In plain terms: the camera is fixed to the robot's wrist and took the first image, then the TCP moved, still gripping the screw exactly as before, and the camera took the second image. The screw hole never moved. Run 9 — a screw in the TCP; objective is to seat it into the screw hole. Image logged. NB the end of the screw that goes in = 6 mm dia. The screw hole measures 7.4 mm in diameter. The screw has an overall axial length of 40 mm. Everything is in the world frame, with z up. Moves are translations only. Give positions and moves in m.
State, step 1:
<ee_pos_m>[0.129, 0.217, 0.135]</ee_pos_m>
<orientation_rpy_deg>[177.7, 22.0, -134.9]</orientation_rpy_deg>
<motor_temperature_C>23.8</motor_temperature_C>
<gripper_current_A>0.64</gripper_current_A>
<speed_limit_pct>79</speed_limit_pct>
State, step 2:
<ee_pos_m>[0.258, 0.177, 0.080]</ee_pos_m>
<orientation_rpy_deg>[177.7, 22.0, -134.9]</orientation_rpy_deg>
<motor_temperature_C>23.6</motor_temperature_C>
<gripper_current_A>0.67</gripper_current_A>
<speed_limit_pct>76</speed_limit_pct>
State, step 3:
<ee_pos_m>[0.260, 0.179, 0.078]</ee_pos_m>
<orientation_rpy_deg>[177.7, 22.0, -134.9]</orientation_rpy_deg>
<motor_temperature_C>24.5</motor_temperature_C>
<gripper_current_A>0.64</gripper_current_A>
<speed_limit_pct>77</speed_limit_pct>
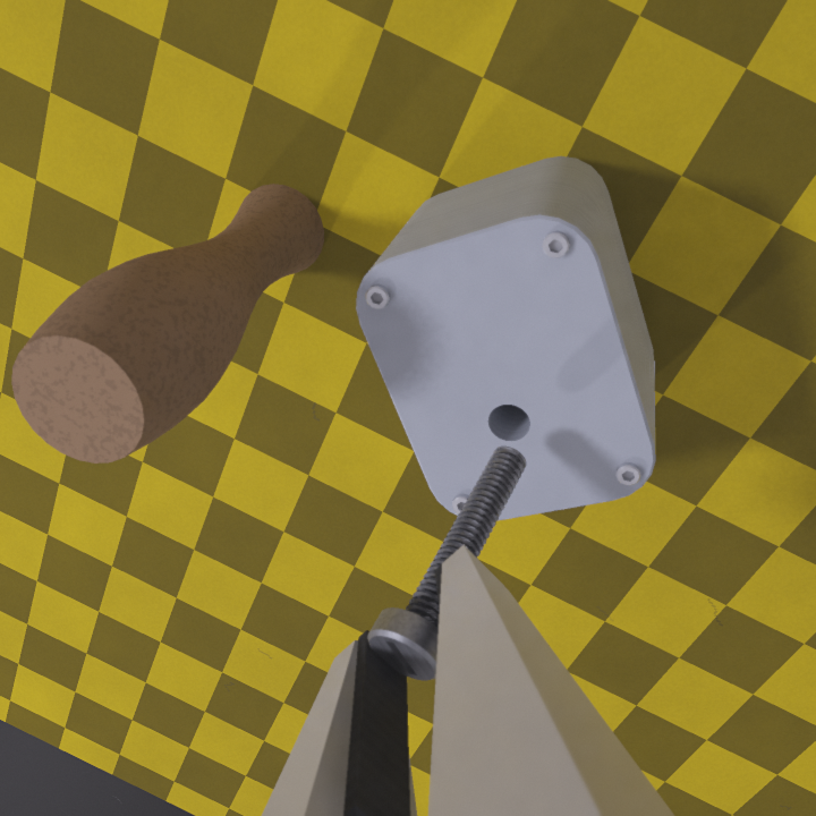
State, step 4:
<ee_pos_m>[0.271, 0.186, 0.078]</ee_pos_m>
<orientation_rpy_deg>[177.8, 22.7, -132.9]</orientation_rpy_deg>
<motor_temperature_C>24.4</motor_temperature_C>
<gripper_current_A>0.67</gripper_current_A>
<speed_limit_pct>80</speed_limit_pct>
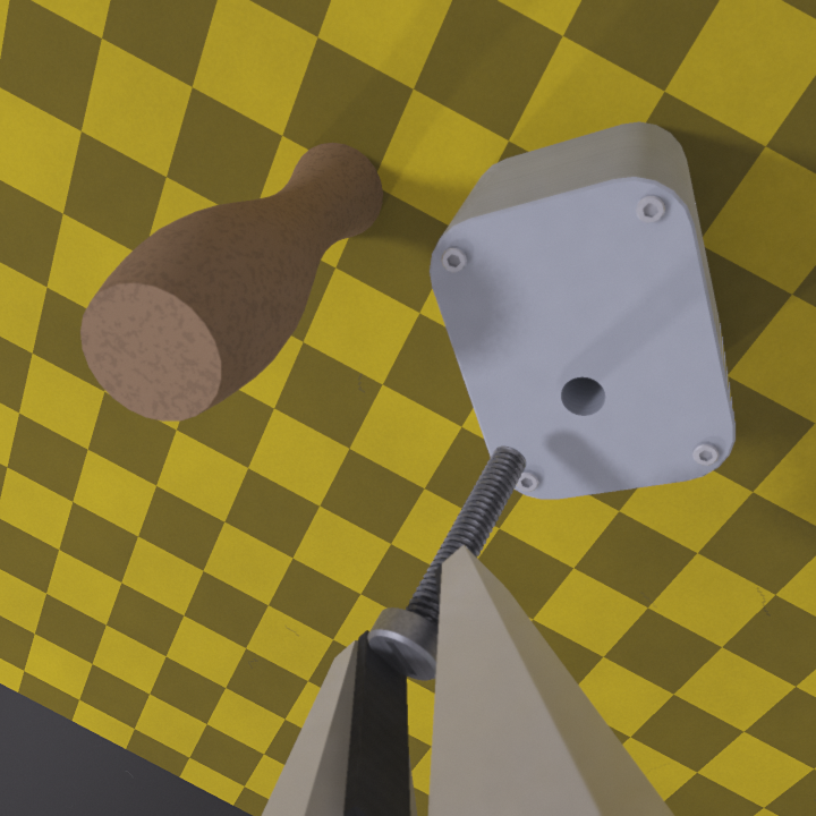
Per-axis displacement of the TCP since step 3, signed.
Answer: [0.011, 0.007, 0.000]
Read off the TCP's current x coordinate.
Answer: 0.271 m
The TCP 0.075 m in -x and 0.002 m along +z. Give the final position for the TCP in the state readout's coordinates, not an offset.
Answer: [0.196, 0.186, 0.080]
